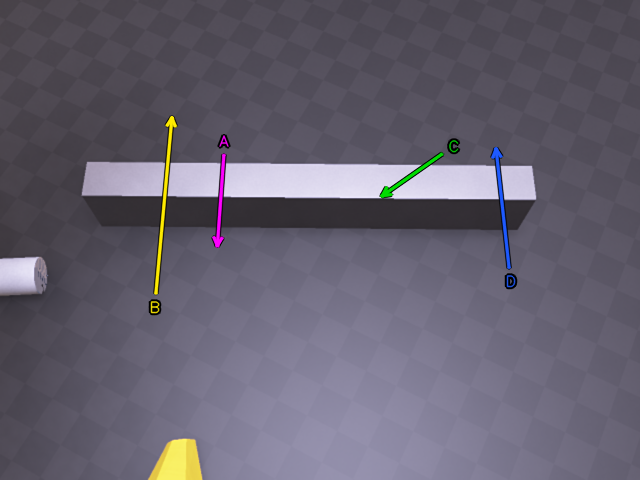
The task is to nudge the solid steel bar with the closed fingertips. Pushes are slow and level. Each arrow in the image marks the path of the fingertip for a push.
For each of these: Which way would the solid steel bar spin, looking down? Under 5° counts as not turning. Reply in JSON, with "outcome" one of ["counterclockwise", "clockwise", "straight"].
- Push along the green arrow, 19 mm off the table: {"outcome": "clockwise"}
